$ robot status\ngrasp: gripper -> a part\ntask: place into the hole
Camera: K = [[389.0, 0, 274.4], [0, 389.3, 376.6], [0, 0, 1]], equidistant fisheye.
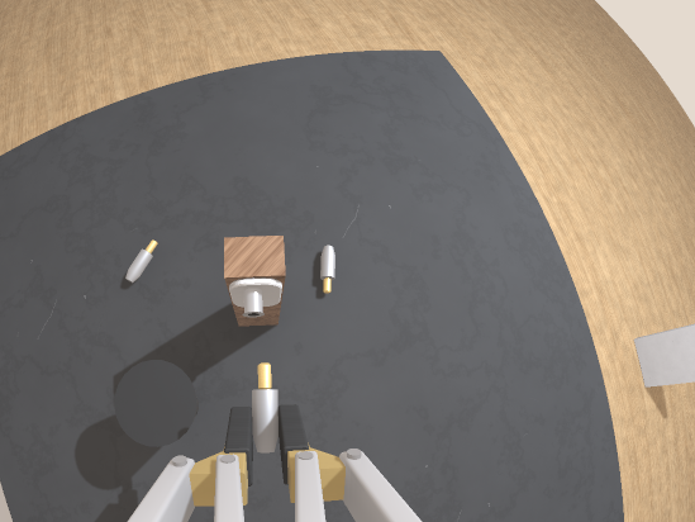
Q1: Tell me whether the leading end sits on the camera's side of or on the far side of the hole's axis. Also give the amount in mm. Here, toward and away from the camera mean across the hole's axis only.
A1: Hard to tell from this view: probably between 25.0 mm to the camera's side and 14.0 mm to the camera's side. A closer look or another angle would help.
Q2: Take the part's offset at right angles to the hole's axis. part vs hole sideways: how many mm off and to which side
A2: 4.0 mm, right
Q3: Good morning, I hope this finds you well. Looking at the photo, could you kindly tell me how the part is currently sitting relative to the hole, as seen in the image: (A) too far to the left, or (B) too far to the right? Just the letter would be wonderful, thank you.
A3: B
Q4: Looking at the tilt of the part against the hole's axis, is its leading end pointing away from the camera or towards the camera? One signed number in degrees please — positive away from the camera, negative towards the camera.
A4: 0
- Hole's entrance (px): (253, 314)
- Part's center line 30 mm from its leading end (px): (265, 436)
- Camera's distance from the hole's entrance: 18.8 cm
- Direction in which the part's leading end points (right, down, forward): [-0.02, -1.00, 0.09]
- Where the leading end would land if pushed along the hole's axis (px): (262, 301)
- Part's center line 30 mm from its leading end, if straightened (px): (267, 436)
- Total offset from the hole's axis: 22.3 mm
